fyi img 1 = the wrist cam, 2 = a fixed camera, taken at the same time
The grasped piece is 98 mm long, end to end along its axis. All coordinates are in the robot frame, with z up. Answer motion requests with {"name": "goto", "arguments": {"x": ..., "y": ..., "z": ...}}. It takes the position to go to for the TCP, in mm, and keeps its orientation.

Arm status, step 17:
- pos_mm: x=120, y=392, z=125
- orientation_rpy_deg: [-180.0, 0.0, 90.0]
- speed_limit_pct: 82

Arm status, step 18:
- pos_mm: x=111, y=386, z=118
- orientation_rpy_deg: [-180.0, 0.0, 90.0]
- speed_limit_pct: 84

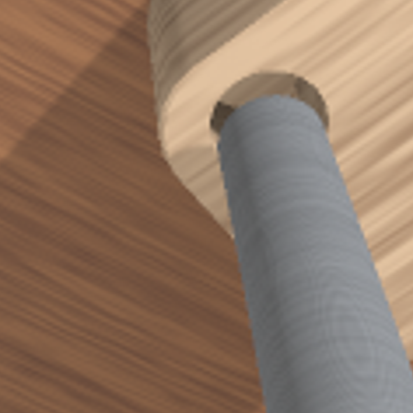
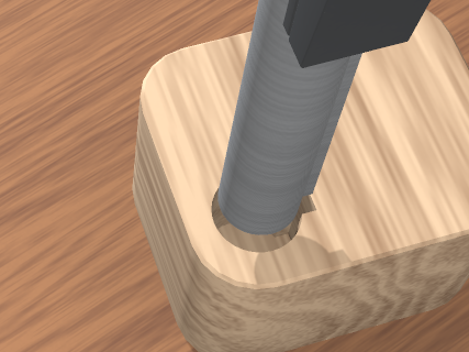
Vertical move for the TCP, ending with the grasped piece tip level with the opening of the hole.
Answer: {"name": "goto", "arguments": {"x": 111, "y": 386, "z": 112}}
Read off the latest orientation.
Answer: [-180.0, 0.0, 90.0]
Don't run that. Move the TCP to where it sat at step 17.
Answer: {"name": "goto", "arguments": {"x": 120, "y": 392, "z": 125}}
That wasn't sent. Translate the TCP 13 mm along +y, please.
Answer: {"name": "goto", "arguments": {"x": 111, "y": 399, "z": 118}}
